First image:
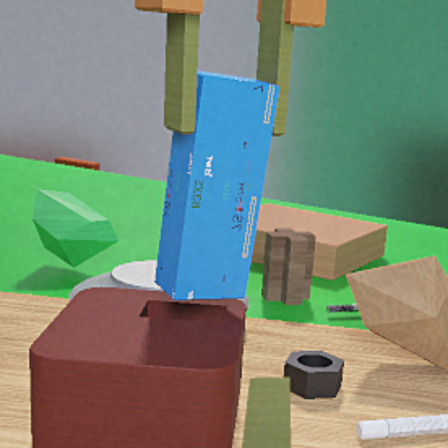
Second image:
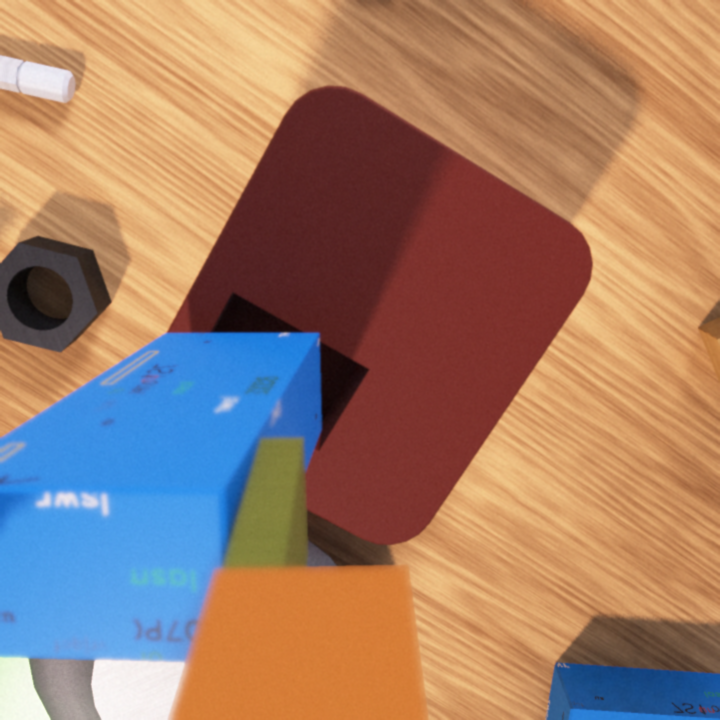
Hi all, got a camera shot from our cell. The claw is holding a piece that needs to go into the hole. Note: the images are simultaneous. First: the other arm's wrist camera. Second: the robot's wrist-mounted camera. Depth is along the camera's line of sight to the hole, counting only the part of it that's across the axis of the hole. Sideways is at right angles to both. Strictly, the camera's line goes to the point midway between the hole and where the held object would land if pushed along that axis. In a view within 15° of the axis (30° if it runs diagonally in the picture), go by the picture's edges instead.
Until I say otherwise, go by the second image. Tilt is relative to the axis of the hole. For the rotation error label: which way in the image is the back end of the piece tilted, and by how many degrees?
Left, 5°

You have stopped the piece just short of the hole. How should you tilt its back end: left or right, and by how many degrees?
Right, 5°

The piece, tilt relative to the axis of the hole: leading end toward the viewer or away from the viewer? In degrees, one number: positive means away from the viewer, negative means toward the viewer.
1

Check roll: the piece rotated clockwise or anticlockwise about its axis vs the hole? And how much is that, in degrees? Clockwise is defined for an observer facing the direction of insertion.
anticlockwise, 31 degrees

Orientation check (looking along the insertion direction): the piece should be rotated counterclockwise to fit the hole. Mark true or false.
False

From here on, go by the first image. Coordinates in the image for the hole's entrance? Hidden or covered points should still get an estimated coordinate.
x=184, y=311

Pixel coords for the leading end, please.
x=199, y=291

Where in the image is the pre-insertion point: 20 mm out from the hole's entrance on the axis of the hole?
x=186, y=266

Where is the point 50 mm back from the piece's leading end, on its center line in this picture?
x=216, y=176

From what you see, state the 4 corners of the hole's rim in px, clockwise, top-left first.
x=148, y=299, x=227, y=306, x=222, y=323, x=138, y=316

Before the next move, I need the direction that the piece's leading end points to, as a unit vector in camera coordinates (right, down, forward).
[-0.17, 0.93, 0.32]

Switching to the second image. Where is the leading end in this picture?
x=244, y=380

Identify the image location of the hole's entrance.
x=277, y=373

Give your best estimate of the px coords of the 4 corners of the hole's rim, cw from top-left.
x=232, y=291, x=369, y=369, x=318, y=451, x=184, y=378

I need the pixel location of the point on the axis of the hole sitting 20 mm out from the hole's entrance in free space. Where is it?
x=268, y=402

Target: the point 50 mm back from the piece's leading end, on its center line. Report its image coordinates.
x=180, y=457

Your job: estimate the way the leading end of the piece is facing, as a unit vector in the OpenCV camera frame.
[0.07, -0.22, 0.97]

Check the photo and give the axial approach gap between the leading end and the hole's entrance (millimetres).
9 mm

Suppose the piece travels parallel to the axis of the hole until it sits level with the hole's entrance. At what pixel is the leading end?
x=249, y=369

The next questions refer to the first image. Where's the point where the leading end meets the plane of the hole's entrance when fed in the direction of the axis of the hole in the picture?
x=198, y=310

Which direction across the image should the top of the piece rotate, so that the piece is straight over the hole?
Left

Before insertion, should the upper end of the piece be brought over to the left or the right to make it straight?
left
